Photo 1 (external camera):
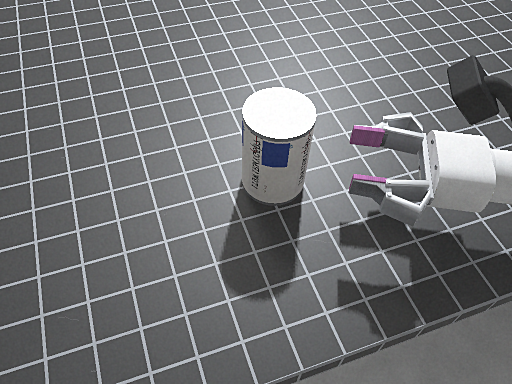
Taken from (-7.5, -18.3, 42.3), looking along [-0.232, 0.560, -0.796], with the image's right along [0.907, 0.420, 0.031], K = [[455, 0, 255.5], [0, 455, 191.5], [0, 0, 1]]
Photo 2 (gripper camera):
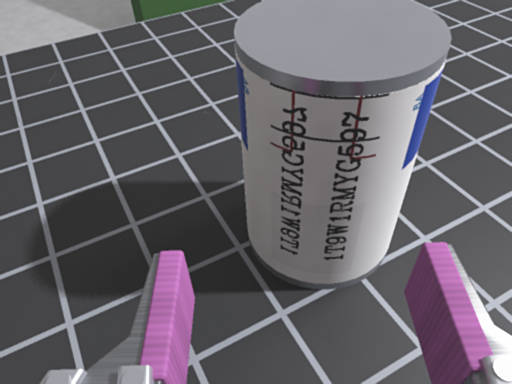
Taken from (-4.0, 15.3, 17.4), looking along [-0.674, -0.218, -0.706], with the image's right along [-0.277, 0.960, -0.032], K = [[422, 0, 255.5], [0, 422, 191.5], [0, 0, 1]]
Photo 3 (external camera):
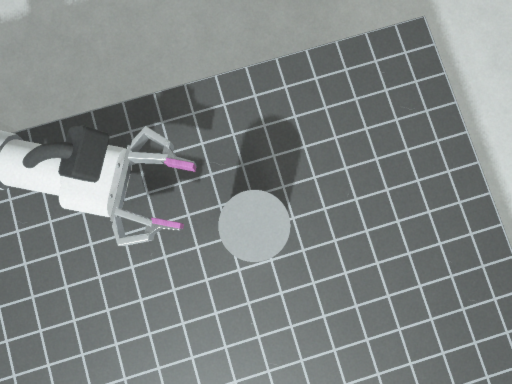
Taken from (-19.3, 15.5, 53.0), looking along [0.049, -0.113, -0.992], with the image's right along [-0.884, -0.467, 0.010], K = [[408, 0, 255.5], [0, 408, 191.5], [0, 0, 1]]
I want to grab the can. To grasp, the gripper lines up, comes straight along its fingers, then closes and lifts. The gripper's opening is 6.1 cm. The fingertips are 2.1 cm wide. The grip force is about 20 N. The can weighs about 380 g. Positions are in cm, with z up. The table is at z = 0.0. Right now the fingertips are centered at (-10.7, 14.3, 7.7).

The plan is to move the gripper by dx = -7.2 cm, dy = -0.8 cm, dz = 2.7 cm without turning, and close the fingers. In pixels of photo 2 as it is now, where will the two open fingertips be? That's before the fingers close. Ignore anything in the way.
(235, 59) and (410, 52)

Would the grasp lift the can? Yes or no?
No

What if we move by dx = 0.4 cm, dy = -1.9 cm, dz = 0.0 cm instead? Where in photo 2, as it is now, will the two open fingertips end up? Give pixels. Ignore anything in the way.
(121, 271) and (340, 264)
